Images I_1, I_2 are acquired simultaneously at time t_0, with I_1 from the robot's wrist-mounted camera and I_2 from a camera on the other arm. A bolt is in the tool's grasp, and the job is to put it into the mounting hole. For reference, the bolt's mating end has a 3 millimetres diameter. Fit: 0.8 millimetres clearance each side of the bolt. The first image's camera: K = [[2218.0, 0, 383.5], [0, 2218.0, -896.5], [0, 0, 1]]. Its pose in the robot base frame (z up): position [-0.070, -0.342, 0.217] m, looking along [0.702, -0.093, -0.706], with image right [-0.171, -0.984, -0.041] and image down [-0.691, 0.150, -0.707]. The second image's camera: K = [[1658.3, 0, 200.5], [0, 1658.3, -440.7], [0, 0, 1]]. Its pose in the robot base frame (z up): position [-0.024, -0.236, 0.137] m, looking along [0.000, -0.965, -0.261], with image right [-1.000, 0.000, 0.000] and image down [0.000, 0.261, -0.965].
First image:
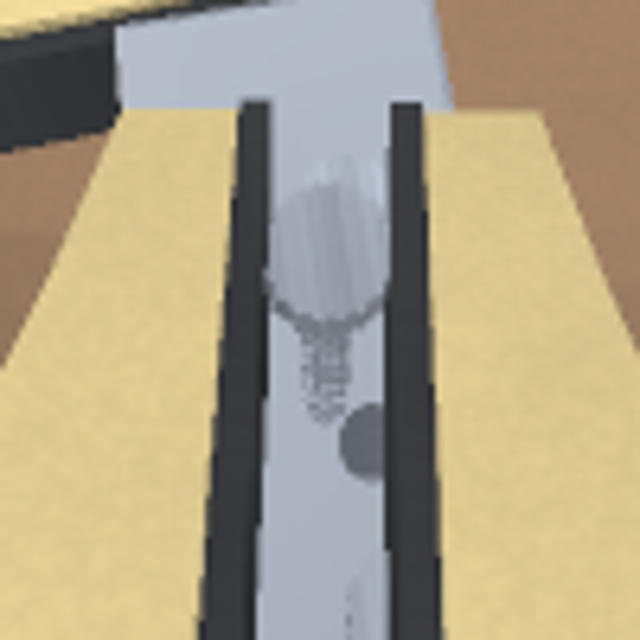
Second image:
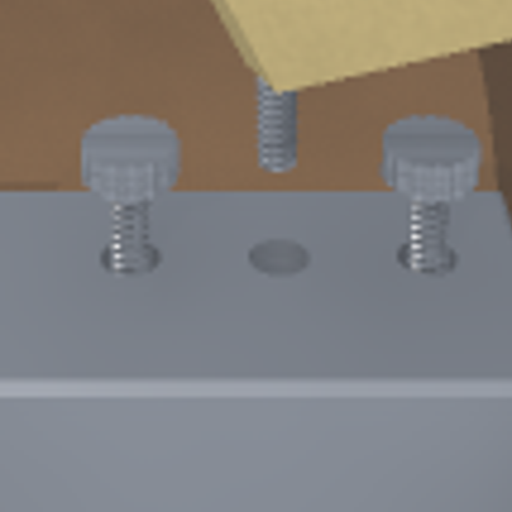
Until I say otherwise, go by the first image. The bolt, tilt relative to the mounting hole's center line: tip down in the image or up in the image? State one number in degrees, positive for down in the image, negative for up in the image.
+0.6
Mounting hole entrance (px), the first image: [372, 442]
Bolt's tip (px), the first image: [326, 399]
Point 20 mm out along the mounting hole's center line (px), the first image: [380, 341]
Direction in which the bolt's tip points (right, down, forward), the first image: [-0.02, 0.72, 0.69]
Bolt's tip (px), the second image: [277, 161]
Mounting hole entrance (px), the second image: [279, 257]
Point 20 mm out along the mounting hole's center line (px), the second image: [281, 9]
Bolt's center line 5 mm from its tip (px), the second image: [277, 97]
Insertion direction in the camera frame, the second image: [0.00, 0.98, 0.20]
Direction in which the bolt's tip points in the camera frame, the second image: [0.01, 0.98, 0.19]
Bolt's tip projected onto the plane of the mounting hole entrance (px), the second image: [276, 282]
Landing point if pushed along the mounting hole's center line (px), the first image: [325, 445]
